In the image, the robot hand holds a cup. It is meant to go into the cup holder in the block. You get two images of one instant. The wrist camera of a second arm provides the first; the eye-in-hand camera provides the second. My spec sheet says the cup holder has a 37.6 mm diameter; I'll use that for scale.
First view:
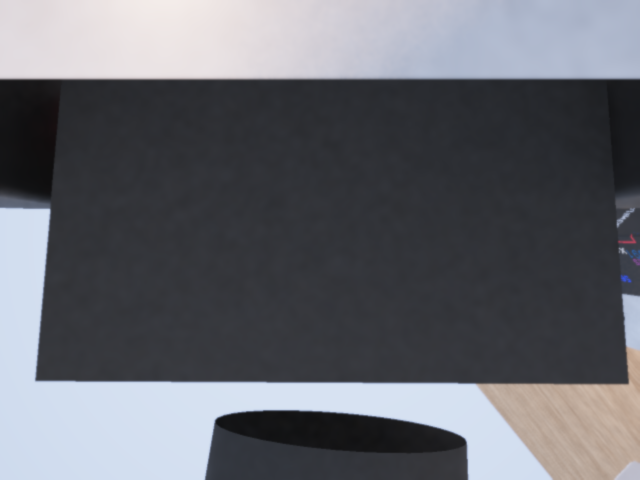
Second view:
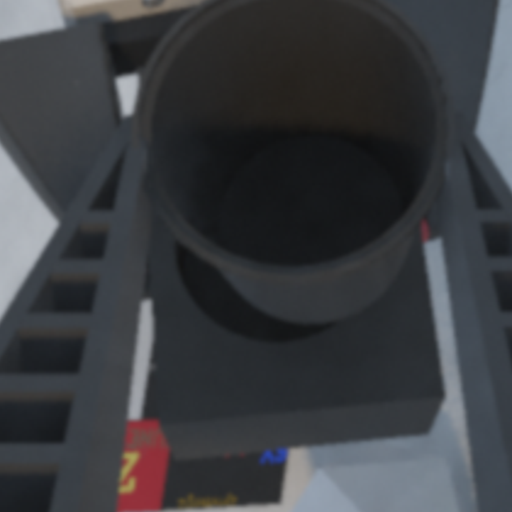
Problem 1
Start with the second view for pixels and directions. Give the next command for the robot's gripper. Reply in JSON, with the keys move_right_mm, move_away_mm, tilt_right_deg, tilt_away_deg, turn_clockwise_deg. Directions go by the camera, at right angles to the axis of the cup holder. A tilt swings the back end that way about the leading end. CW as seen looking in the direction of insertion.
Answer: {"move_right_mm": -6.4, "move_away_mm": -0.3, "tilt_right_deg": 3, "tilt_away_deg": 2, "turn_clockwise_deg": 0}

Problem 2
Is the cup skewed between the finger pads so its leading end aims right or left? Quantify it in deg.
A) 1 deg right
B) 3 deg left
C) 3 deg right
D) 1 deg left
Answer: C

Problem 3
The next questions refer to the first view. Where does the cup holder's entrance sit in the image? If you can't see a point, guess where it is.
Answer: (295, 370)

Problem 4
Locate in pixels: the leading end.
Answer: (339, 427)

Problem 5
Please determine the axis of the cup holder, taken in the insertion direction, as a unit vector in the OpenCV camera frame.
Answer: [0.01, -0.98, 0.18]

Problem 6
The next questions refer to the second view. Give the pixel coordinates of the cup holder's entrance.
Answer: (276, 240)

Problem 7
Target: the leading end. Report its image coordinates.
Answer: (311, 225)

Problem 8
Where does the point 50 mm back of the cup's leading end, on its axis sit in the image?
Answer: (295, 138)

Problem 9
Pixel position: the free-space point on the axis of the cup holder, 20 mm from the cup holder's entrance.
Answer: (274, 206)

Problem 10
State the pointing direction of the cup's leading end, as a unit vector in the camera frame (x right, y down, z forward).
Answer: [0.08, 0.39, 0.92]

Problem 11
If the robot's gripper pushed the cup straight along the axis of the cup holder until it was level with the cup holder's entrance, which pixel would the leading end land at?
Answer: (311, 238)

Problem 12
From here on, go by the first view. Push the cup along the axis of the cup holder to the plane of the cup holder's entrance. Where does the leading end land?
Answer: (340, 370)

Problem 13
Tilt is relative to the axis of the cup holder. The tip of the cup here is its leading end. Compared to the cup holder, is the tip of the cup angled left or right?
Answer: Right.

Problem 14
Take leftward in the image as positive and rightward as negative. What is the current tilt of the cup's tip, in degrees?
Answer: -4°

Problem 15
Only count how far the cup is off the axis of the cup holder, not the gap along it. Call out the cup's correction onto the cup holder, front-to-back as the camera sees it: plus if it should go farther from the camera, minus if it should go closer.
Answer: -1.0 mm
